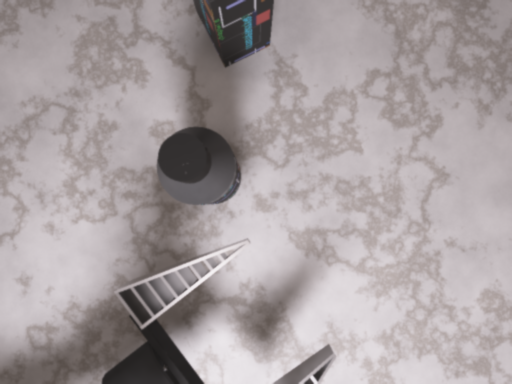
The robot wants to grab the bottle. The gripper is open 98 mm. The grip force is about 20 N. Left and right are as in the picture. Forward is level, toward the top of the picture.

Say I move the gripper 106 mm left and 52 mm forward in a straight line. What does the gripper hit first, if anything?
Nothing
